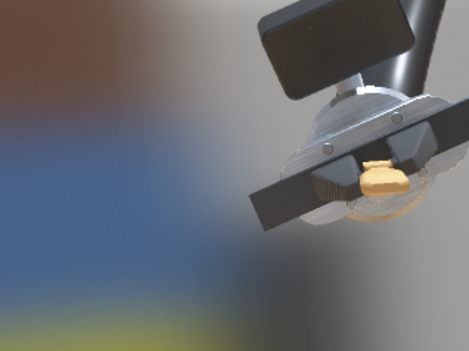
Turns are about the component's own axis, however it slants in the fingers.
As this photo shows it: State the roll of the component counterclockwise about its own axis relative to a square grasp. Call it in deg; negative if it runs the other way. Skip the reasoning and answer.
-20
